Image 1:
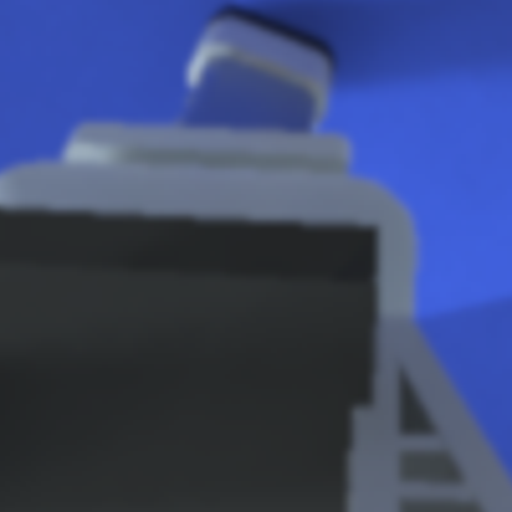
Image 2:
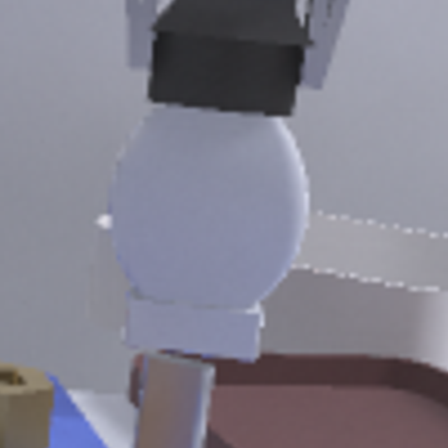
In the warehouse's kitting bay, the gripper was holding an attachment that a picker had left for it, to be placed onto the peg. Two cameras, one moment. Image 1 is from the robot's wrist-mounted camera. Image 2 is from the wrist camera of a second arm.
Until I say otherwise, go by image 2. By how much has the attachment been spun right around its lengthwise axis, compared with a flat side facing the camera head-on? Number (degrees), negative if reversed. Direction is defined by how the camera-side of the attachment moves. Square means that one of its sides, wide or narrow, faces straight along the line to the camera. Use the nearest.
3.1
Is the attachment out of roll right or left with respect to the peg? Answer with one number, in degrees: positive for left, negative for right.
-19.8
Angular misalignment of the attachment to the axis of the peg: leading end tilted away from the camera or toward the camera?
Toward
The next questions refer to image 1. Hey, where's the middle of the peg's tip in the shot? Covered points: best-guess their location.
(226, 194)
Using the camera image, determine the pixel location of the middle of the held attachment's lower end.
(209, 213)
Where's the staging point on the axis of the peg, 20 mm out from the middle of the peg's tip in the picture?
(210, 246)
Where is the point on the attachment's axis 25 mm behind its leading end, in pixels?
(188, 295)
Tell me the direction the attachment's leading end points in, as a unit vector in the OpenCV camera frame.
[0.10, -0.11, 0.99]
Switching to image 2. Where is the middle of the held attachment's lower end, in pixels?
(188, 344)
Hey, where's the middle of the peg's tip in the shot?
(179, 360)
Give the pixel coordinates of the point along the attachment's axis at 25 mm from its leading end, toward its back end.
(206, 204)
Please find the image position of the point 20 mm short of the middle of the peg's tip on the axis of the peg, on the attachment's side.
(195, 250)
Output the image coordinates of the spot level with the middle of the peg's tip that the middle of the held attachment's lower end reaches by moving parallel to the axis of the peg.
(186, 359)
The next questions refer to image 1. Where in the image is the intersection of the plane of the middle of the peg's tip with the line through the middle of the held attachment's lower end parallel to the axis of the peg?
(212, 206)
